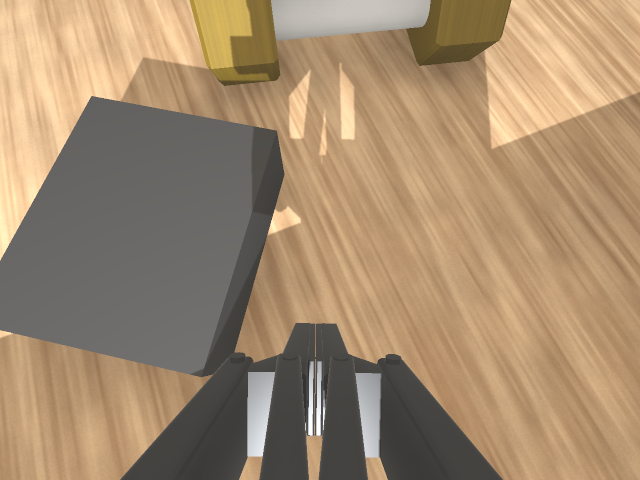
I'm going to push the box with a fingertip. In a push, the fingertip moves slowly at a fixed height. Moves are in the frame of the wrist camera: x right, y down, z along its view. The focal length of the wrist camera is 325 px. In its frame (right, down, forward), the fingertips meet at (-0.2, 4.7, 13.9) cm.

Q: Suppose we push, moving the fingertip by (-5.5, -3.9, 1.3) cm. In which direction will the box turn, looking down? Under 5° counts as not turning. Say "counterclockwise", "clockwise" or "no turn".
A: no turn
